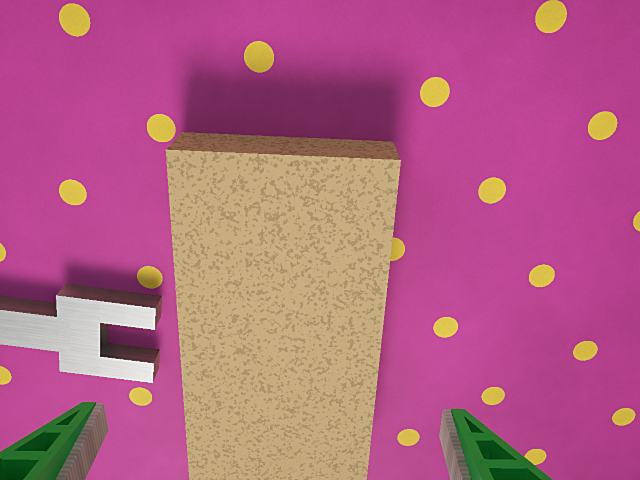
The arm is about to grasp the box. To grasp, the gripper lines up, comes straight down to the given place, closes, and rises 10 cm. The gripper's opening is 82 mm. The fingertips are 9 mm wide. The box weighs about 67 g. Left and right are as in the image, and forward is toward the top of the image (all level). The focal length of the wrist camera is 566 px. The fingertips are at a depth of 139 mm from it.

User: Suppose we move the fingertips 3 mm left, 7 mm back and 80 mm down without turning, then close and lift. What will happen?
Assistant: It's held firmly, and lifts cleanly.

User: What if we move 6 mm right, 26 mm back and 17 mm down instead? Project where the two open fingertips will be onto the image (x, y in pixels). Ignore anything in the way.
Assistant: [161, 445] and [442, 450]

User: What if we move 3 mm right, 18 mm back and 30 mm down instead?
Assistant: [159, 392] and [426, 397]
